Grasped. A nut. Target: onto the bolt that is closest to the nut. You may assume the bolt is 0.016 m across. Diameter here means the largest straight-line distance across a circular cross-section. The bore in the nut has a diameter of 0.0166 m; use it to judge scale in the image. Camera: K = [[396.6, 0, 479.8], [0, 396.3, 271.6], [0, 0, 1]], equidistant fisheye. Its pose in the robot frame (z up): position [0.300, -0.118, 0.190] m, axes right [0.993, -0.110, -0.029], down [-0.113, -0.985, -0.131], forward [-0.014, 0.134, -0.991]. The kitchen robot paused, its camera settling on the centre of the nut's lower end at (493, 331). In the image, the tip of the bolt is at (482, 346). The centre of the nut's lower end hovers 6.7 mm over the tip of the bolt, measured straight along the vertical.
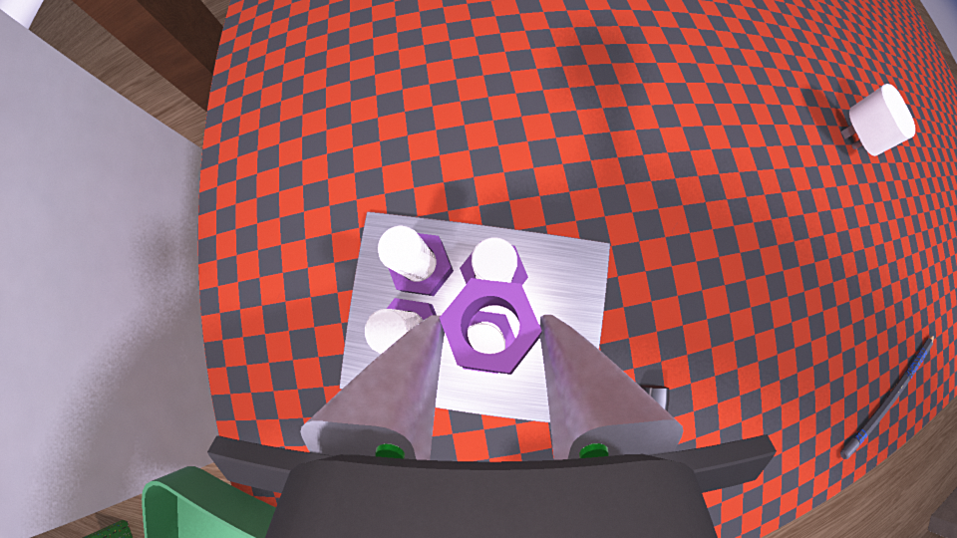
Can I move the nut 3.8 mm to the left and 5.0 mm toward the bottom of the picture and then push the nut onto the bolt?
Not yet. Tilt the nut's tail end 5° to the right and 10° toward the bottom of the picture, pivoting on its leading end. Then make that move, and slide it straight on.
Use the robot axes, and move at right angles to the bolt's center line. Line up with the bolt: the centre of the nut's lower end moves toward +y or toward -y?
-y
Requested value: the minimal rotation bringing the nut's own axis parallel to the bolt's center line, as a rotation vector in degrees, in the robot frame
[10, 4, 0]
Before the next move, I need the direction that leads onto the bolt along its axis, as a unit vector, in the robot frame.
[0.00, 0.00, -1.00]
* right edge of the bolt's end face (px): (504, 346)
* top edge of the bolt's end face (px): (482, 324)
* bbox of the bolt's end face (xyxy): [460, 324, 504, 367]
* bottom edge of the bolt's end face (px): (482, 367)
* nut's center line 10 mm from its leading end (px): (490, 326)
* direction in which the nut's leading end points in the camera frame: [0.12, 0.30, 0.95]
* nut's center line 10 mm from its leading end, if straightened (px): (494, 332)
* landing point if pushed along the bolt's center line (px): (493, 331)
